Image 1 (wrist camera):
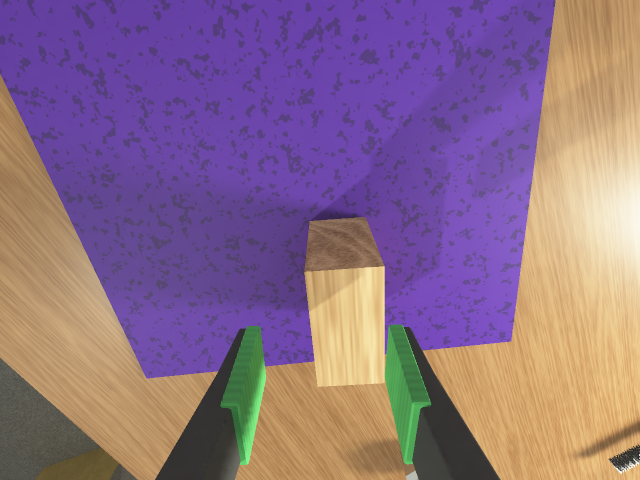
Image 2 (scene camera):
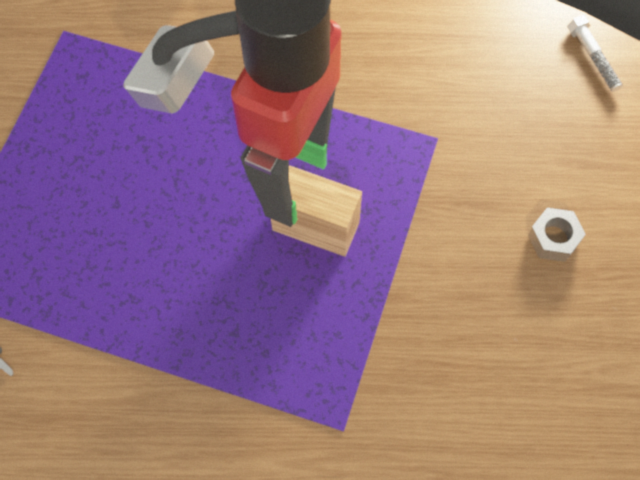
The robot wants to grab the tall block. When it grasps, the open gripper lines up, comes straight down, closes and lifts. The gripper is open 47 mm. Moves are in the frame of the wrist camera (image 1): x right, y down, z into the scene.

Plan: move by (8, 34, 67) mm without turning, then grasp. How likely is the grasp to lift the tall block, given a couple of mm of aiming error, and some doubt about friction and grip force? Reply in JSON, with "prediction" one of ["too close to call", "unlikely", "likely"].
{"prediction": "unlikely"}

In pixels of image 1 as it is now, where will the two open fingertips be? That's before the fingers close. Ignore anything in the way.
(297, 370) and (377, 370)

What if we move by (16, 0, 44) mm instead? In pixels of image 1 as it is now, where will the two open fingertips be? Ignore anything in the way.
(308, 322) and (398, 321)

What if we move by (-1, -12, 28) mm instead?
(272, 306) and (372, 305)

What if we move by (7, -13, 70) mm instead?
(295, 290) and (373, 289)

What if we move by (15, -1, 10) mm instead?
(305, 340) and (418, 339)

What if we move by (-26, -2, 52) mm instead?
(232, 315) and (318, 314)

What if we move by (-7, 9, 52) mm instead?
(267, 334) and (352, 334)

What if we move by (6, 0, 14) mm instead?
(282, 340) and (392, 339)
